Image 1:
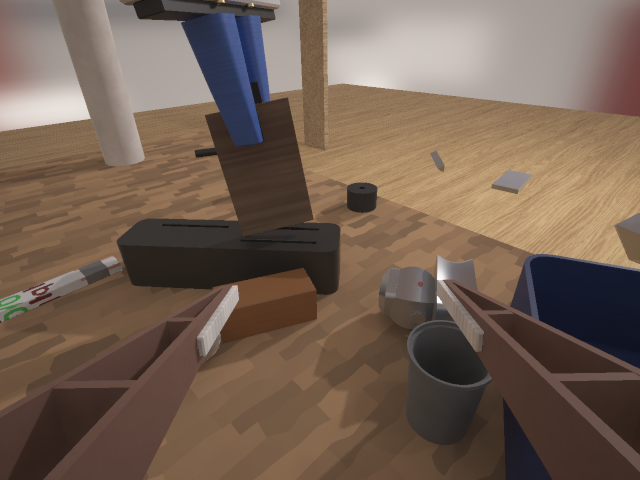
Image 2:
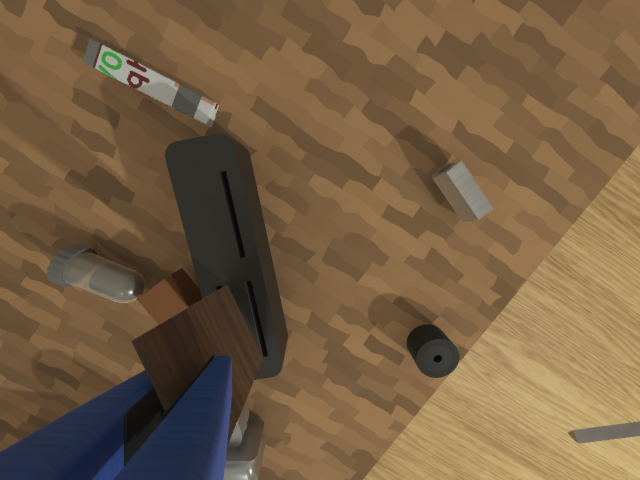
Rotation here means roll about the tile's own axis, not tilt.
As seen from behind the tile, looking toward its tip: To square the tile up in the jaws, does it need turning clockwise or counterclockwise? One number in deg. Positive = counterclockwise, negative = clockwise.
-26

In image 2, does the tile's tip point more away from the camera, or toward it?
away

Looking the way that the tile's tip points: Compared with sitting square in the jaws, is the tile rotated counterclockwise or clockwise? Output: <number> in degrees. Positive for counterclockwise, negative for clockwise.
26

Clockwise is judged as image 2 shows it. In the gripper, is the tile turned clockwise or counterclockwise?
counterclockwise
